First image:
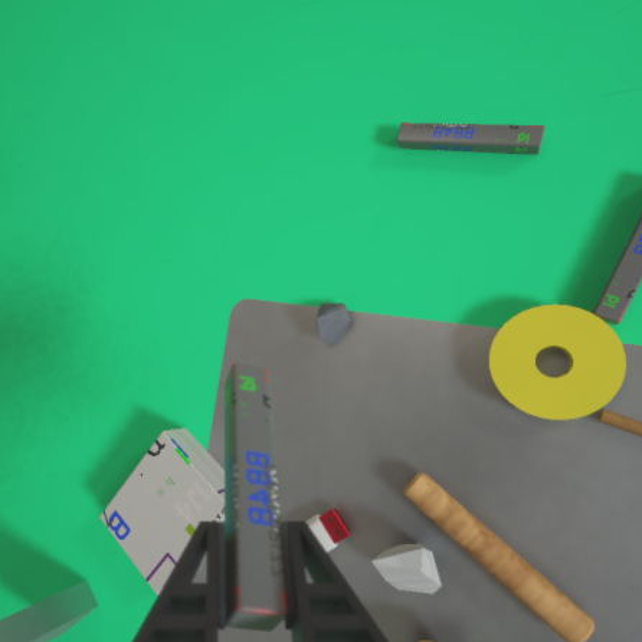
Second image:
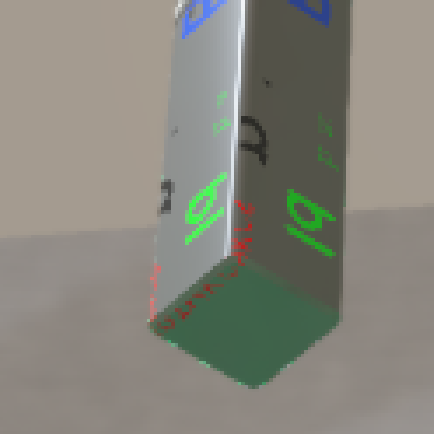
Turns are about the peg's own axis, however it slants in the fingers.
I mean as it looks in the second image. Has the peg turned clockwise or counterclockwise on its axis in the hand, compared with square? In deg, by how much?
Counterclockwise, 15.2°
